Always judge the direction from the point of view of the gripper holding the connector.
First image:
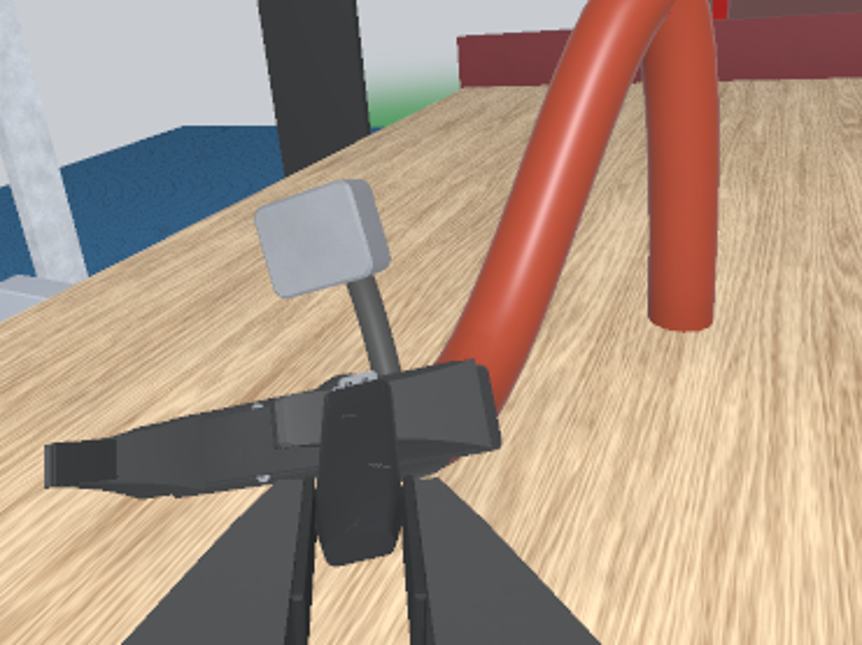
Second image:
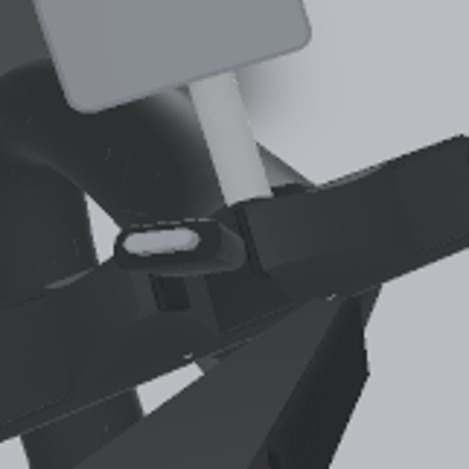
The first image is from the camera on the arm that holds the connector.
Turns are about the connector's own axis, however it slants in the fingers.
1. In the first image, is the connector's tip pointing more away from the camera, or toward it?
away
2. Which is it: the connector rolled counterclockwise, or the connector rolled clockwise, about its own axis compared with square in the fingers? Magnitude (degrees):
counterclockwise, 16°
